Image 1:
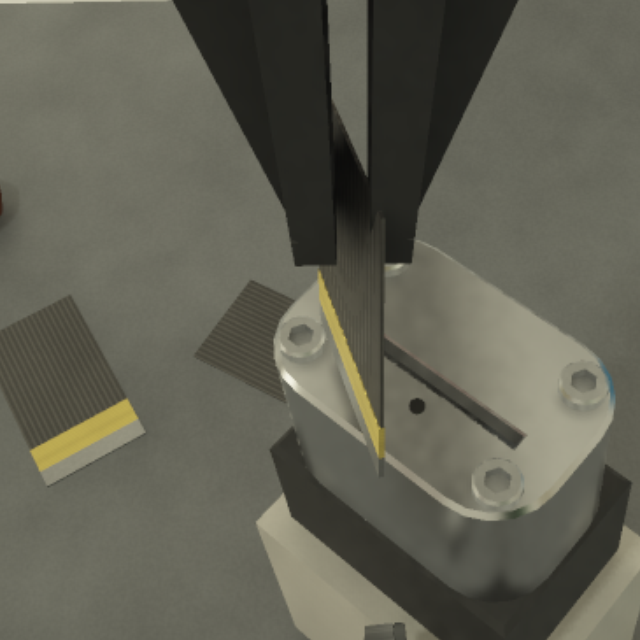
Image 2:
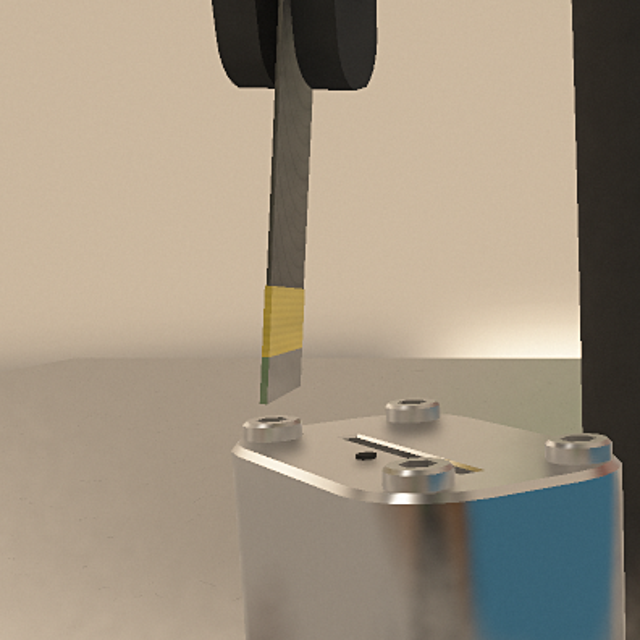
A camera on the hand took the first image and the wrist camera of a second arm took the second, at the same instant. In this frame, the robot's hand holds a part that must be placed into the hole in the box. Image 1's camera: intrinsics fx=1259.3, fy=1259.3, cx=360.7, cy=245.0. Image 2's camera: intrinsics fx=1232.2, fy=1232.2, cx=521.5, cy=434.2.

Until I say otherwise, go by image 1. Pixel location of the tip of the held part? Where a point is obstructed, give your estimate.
(350, 394)

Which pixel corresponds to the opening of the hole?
(438, 384)

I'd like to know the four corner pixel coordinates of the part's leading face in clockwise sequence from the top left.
(321, 322), (326, 321), (383, 473), (377, 475)

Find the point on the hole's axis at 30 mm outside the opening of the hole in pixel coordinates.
(428, 242)

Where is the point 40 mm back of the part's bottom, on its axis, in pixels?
(344, 152)

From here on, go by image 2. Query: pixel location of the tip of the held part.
(282, 394)

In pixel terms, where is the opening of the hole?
(404, 452)

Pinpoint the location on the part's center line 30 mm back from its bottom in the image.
(296, 68)

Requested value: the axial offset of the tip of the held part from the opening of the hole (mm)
6.3 mm

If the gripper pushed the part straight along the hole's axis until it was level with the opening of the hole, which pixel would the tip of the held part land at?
(286, 459)

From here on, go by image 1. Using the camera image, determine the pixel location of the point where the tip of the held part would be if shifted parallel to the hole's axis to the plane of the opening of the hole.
(355, 419)

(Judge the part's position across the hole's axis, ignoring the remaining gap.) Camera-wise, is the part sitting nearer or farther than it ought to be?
nearer

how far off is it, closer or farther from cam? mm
closer, 3.4 mm

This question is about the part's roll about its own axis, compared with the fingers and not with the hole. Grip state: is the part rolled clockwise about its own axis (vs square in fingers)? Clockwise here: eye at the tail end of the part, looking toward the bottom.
No

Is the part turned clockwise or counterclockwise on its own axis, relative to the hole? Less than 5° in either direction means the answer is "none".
Clockwise

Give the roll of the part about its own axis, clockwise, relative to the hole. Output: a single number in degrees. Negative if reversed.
31

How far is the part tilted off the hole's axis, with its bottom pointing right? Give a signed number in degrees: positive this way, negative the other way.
-5

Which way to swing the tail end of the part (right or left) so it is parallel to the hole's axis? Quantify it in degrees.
Left, 5°

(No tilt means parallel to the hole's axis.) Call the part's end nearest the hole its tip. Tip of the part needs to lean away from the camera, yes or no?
Yes

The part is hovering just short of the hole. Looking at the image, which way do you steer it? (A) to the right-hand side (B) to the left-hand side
A

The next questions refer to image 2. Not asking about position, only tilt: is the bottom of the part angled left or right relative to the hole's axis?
Left

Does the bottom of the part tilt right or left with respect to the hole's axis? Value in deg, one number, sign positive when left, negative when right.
6

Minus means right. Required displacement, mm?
-11.2 mm
